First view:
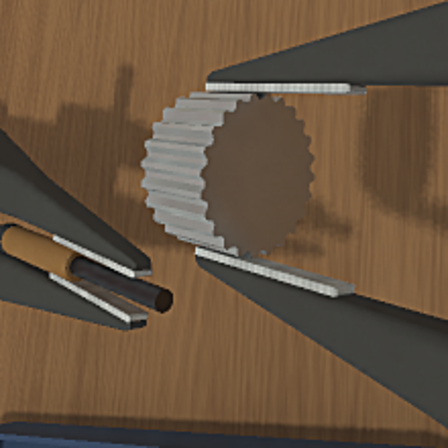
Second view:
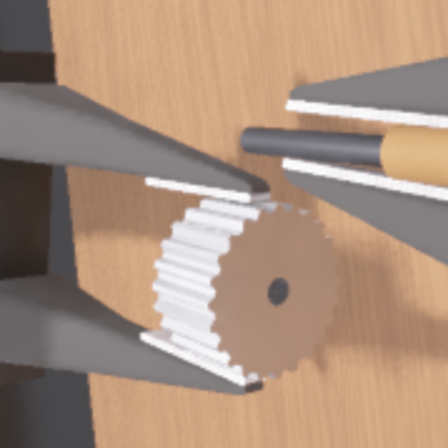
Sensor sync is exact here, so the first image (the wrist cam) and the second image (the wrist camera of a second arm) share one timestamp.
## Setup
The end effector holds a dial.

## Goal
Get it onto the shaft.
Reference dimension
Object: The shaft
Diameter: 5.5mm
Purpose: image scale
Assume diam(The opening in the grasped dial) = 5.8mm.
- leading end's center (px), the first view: x=200, y=166
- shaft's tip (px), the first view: x=164, y=301
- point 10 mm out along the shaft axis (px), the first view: x=193, y=312
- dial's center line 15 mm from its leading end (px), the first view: x=246, y=173
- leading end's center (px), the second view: x=278, y=291
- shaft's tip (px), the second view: x=251, y=140
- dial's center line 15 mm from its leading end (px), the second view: x=233, y=278
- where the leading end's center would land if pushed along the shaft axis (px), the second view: x=279, y=291
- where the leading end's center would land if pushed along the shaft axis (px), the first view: x=200, y=166
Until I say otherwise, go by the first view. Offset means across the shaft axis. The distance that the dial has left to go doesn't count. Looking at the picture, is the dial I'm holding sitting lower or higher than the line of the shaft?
higher
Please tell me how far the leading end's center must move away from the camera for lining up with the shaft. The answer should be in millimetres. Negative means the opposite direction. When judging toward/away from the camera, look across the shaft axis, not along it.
-0.4
